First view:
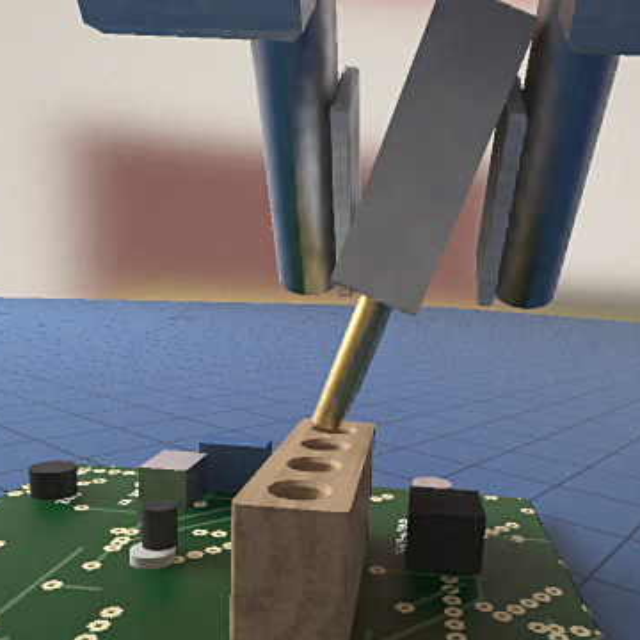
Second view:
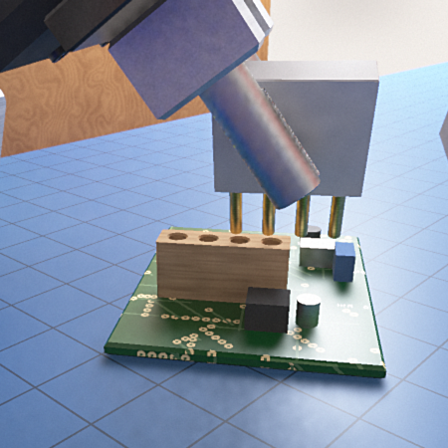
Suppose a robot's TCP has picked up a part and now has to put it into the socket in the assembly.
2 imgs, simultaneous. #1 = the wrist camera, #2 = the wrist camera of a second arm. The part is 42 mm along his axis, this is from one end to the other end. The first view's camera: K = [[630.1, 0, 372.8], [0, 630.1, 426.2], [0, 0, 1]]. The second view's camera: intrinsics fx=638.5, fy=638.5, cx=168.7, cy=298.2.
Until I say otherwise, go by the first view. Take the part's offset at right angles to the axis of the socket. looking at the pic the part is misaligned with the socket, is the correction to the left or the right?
to the left
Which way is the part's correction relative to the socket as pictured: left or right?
Left
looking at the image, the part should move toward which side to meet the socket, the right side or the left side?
the left side
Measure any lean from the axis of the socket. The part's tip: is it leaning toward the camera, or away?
away
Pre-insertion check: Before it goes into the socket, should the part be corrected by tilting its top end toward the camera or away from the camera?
Its top end should be tilted 2.8° away from the camera.
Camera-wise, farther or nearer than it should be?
Farther
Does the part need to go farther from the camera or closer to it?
Closer to the camera, by 15 mm.
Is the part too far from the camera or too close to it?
Too far from the camera, by 15 mm.
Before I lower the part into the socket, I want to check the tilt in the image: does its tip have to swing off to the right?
Yes
